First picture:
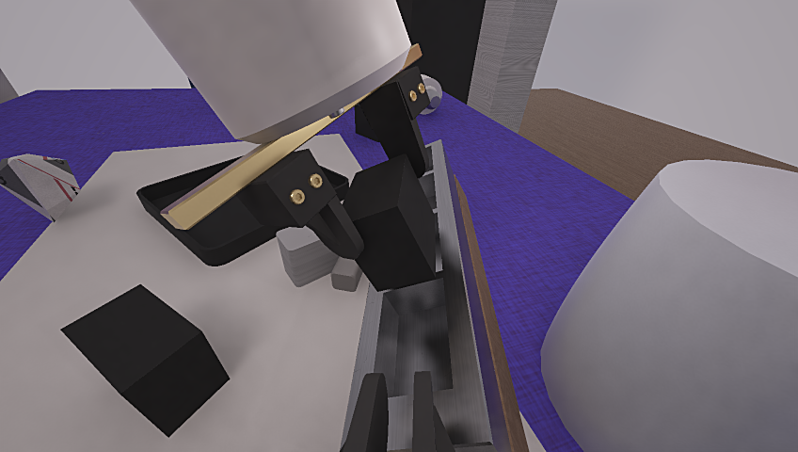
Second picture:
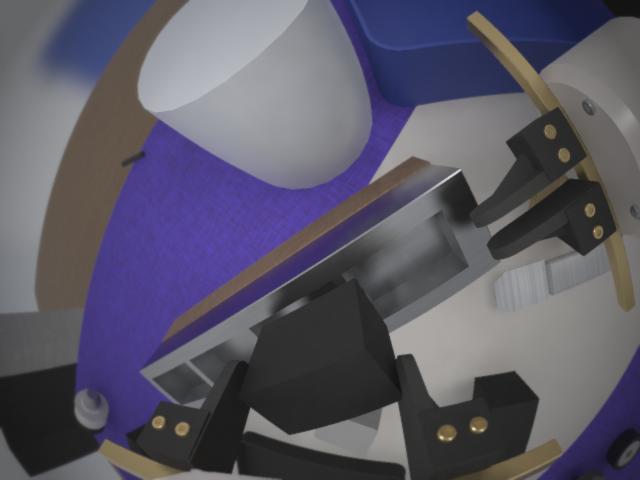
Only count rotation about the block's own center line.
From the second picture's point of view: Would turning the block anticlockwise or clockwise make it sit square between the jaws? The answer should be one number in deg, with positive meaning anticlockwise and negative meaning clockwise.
-28

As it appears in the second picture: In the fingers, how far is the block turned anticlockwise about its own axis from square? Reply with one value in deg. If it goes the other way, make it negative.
+28

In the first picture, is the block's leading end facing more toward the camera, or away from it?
Away

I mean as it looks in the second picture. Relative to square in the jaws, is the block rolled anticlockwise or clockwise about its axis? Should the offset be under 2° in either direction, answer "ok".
Anticlockwise

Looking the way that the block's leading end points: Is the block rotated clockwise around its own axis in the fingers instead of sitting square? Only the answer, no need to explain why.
No
